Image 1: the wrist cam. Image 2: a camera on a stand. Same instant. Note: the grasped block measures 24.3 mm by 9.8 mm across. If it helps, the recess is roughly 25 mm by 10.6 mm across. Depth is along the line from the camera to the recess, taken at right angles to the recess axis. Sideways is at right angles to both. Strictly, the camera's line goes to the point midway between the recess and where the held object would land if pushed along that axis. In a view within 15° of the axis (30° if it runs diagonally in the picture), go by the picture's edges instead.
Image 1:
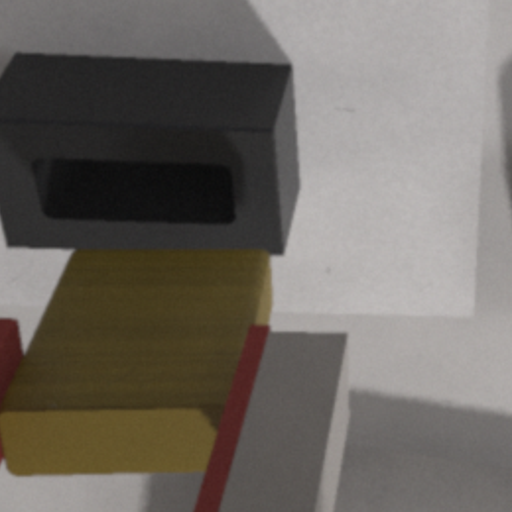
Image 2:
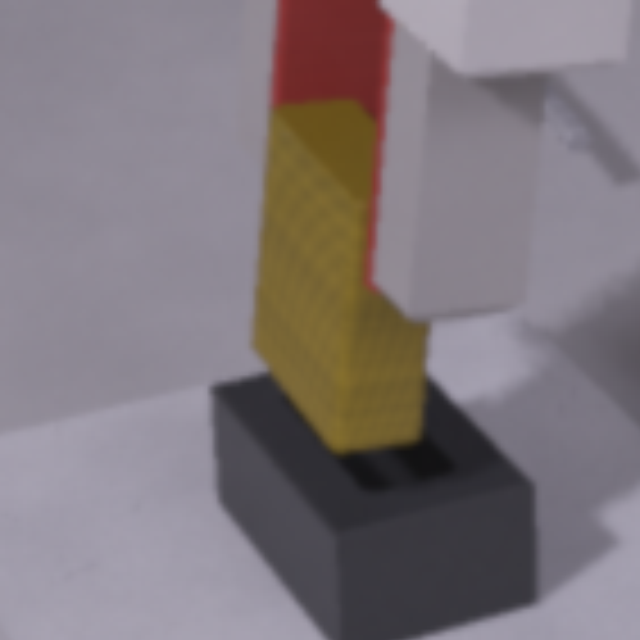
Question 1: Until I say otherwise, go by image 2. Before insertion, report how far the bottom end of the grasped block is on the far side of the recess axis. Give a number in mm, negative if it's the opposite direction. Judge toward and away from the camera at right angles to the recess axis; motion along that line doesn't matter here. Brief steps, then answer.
Image 2: leading end at (333, 391), recess at (368, 431)
Image 1: leading end at (174, 279), recess at (135, 192)
Let g be the gap along the axis, d the offset away from image 2's camera, and s the offset to the right in image 2
s ≈ -3.3 mm
In image 2 it looks 4.3 mm out along the axis: 0.87 g + 0.49 d = 4.3
In image 1 it looks 8.3 mm across the axis (right is positive): -1.0 d - 0.04 s = 8.3
Solving: g = 9.5 mm, d = -8.2 mm
Answer: -8.2
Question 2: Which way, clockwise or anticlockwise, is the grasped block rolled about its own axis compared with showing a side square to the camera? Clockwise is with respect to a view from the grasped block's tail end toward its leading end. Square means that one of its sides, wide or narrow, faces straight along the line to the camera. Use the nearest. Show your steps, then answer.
Across its leading end, its midline runs from (288, 398) to (377, 385)
Square to the camera, that would run from (285, 388) to (381, 395)
So it's rolled about 24° anticlockwise
Answer: Anticlockwise
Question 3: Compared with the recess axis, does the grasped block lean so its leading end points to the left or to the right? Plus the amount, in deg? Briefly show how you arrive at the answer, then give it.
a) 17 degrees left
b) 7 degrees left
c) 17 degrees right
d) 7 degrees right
Leading end at (333, 391)
20 mm back along its center line: (349, 217)
If it were straight, that would be at (324, 217)
The difference has a component of 25.3 px to the right
At about 10.02 px/mm, that's 25.3 / 10.02 = 2.5 mm
Its tail end leans asin(2.5 / 20) = 7° that way, so its leading end points to the left
Answer: b
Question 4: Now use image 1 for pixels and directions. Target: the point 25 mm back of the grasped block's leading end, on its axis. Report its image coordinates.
(126, 424)
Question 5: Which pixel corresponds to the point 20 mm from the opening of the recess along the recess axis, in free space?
(89, 305)
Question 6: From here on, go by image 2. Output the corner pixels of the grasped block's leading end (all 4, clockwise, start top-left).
(246, 344), (333, 333), (423, 441), (333, 454)
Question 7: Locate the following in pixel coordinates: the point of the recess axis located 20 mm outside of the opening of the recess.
(359, 263)
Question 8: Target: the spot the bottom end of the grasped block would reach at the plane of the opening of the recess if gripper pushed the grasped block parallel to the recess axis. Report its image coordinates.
(338, 472)
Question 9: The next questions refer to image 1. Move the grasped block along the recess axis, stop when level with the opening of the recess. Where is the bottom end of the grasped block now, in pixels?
(191, 228)
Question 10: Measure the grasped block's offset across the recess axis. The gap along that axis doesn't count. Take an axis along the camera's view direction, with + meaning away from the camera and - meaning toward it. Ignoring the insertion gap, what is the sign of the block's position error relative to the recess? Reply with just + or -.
+
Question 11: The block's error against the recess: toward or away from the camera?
Away
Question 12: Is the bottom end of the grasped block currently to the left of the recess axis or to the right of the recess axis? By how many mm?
Right, 8.2 mm
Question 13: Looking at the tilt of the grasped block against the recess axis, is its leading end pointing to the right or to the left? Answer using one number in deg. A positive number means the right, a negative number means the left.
0
